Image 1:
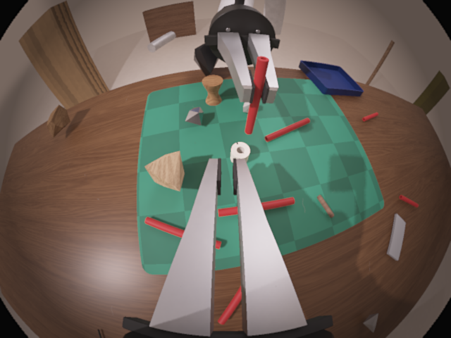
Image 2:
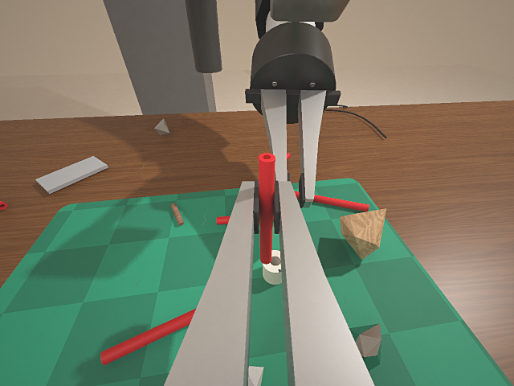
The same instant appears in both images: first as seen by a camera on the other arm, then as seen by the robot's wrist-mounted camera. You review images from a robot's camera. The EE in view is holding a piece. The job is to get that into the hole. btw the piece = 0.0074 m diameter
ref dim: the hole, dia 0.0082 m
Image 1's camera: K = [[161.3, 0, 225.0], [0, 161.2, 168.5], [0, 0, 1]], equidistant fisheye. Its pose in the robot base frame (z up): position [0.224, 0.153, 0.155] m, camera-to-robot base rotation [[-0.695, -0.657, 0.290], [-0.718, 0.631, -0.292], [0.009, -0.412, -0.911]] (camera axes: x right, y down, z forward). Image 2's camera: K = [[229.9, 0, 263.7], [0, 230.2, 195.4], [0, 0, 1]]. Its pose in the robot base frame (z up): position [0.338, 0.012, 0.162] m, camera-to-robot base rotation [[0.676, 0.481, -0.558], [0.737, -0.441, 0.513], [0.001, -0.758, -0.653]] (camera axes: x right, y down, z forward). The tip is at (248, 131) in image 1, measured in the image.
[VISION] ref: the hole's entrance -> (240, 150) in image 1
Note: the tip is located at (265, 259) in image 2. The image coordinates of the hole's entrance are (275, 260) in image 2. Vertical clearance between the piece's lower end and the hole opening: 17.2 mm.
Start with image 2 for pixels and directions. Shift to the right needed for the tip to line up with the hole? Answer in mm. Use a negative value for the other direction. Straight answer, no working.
6.5

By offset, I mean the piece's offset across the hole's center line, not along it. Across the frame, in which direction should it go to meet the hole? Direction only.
right

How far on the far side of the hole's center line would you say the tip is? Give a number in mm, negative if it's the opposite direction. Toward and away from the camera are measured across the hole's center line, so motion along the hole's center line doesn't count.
-10.6

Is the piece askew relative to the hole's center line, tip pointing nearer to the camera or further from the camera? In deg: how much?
0 degrees

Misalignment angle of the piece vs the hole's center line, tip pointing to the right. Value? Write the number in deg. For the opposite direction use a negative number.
0
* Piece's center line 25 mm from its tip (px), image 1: (252, 113)
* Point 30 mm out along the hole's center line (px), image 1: (243, 131)
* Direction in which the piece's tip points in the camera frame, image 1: [-0.01, 0.41, 0.91]
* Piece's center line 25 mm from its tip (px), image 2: (266, 234)
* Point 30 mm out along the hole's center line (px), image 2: (276, 234)
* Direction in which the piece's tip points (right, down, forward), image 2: [0.00, 0.76, 0.65]
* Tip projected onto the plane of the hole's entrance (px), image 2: (265, 273)
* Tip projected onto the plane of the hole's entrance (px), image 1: (246, 141)
